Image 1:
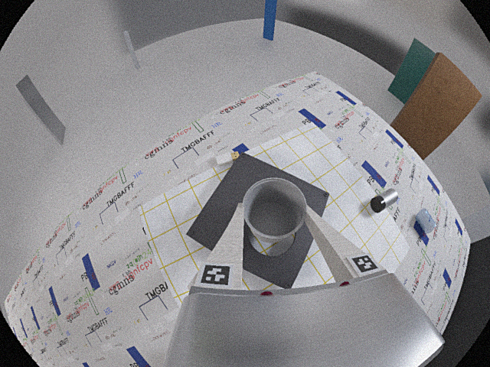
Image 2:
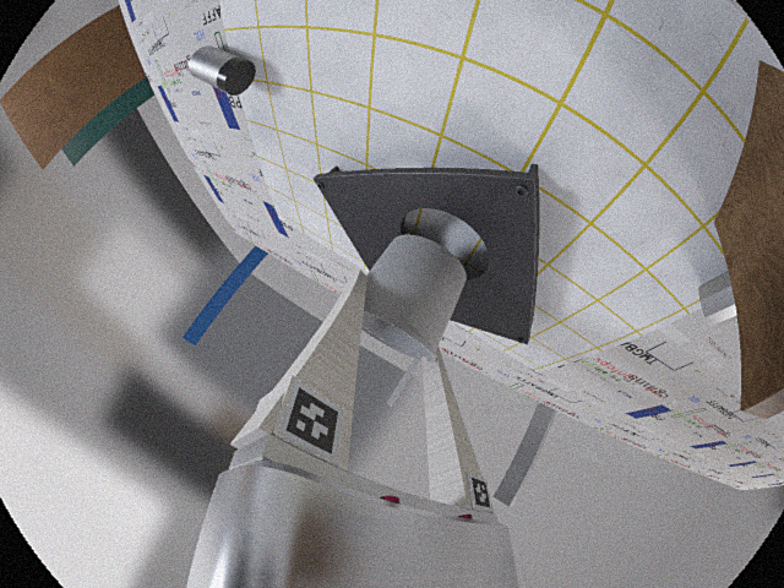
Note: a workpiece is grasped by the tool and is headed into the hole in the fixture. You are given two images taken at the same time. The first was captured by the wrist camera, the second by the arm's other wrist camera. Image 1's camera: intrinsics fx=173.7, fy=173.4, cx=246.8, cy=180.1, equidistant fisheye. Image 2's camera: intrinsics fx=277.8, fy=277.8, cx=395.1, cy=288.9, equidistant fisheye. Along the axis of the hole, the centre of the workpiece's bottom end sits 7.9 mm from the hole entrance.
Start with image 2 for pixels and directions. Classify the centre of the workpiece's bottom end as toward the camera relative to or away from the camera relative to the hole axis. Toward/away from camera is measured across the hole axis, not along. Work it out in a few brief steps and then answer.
Image 2: leading end at (427, 263), hole at (442, 247)
Image 1: leading end at (271, 221), hole at (272, 232)
Let g be the gap along the axis, d the offset away from image 2's camera, and s the offset to the right in image 2
s ≈ -2.4 mm
In image 2 it looks 12.8 mm out along the axis: 0.81 g + 0.59 d + 0.01 s = 12.8
In image 1 it looks -9.1 mm across the axis (right is positive): -0.93 d - 0.37 s = -9.1
Solving: g = 8.0 mm, d = 10.7 mm
Answer: away
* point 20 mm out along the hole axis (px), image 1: (275, 228)
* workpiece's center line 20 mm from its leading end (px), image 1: (272, 216)
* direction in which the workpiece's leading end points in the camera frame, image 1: [0.05, 0.49, 0.87]
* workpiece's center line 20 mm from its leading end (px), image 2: (411, 291)
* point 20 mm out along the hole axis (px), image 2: (426, 273)
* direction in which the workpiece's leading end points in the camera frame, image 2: [0.48, -0.81, 0.35]
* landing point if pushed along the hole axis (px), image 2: (433, 254)
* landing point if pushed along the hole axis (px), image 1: (270, 223)

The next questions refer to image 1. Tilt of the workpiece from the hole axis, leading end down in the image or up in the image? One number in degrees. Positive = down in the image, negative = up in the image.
2
